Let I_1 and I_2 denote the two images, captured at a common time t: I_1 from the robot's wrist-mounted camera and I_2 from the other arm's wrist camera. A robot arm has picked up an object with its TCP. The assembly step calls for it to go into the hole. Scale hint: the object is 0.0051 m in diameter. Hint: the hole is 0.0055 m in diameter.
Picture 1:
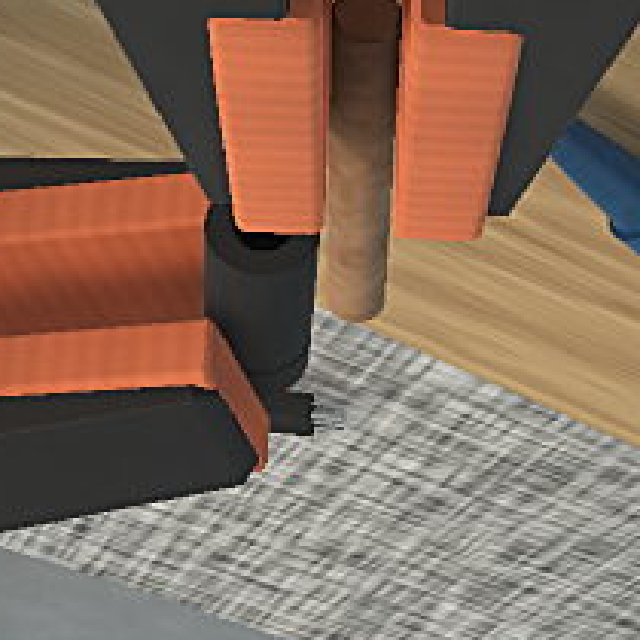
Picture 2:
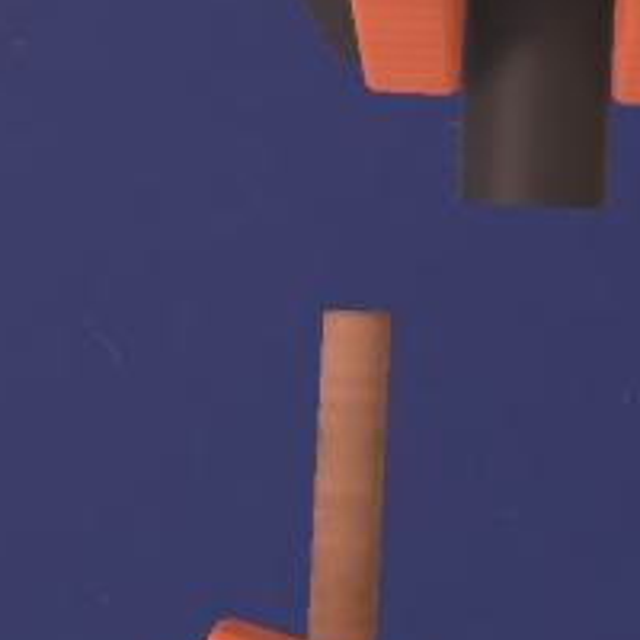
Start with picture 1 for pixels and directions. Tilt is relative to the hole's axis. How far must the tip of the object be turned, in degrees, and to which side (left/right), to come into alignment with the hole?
2.6 degrees, left
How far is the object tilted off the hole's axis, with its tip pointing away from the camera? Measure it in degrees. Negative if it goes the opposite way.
0.2
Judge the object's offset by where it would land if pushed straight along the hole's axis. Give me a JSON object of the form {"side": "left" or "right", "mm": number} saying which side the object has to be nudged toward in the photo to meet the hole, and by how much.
{"side": "left", "mm": 8.8}
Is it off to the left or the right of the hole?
right
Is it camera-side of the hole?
Yes.
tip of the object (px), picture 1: [355, 299]
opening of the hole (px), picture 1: [262, 227]
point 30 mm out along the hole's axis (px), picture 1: [272, 16]
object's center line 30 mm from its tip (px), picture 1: [364, 82]
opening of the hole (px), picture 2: [531, 204]
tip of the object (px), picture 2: [357, 312]
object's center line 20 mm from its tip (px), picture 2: [344, 575]
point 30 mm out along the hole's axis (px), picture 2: [512, 617]
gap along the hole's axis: 9.0 mm
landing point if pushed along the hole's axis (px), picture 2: [362, 193]
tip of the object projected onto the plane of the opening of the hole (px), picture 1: [349, 352]
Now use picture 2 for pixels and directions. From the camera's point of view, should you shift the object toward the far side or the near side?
The near side
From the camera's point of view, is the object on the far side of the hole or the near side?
The far side
